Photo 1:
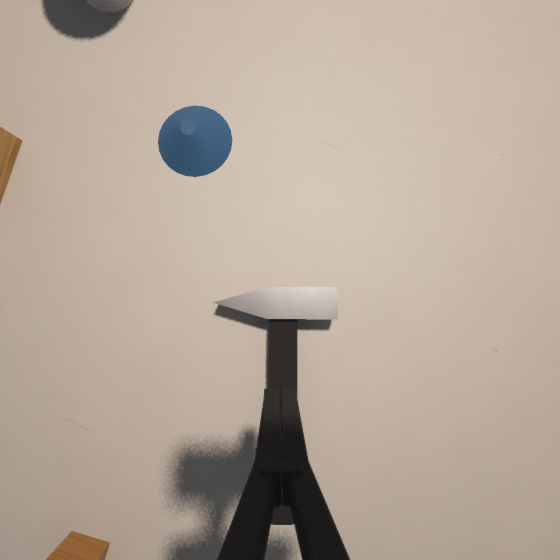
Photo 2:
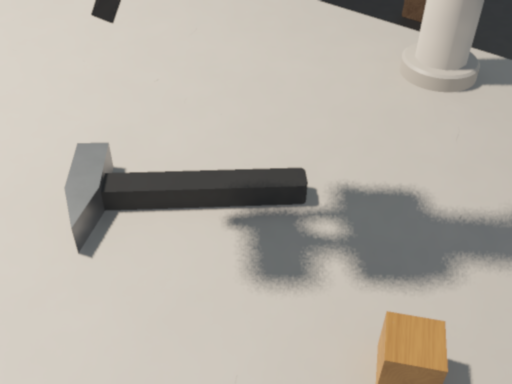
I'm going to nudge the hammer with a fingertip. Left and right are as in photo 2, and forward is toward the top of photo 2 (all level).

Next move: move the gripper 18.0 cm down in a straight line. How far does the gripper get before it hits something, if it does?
About 14.8 cm
